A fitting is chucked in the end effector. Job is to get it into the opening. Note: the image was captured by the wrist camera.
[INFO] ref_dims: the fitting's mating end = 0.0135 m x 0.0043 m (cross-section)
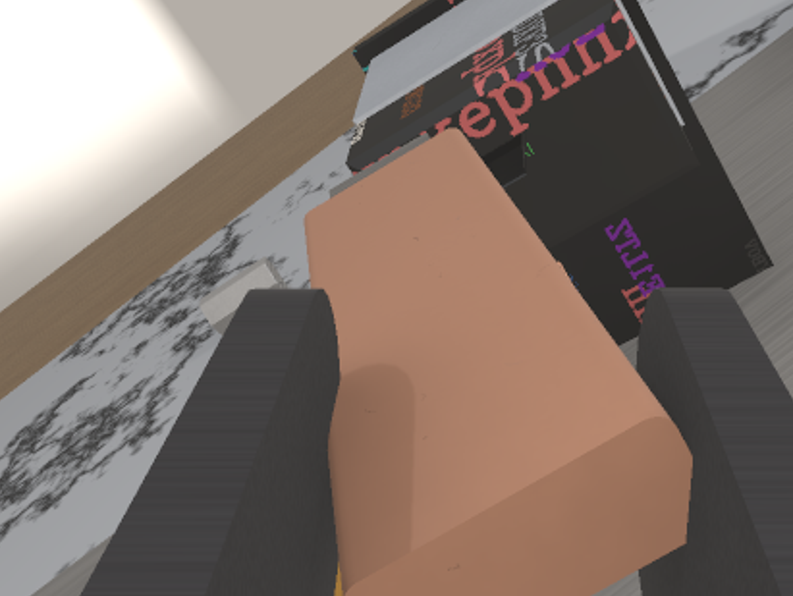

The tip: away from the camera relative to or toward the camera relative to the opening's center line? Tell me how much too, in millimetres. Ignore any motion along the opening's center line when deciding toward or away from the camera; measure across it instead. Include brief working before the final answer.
Tip at [386, 175], opening at [485, 176]
Gap along the axis ≈ 9.7 mm
Pushed straight in, it lands at [391, 149]
Its miss has a component of 17.5 px toward the camera
Scale that way ≈ 7.59 px/mm
Offset = 17.5 / 7.59 = 2.3 mm
=> toward, 2.3 mm

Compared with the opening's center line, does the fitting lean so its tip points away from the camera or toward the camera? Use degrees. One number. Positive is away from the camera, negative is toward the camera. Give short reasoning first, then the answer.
If it were straight, the fitting would be seen about 20° from end-on
It's seen about 14° from end-on
Its back end leans 20 - 14 = 6° toward the camera, so its tip points away from the camera
=> 6

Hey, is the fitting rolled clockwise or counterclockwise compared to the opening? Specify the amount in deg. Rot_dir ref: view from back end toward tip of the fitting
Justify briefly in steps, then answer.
Across its tip, its midline runs from [342, 201] to [430, 149]
Matched to the opening, that would run from [344, 204] to [429, 147]
So it's rolled about 3° clockwise
=> clockwise, 3°

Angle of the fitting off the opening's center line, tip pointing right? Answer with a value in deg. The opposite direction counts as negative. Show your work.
Tip at [386, 175]
50 mm back along its center line: [442, 322]
If it were straight, that would be at [346, 381]
The difference has a component of 91.6 px right
At about 12.24 px/mm, that's 91.6 / 12.24 = 7.5 mm
Its back end leans asin(7.5 / 50) = 9° that way, so its tip points left
=> -9
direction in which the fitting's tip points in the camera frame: [-0.16, -0.42, 0.89]
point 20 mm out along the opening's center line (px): [486, 236]
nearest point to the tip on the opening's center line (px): [486, 203]
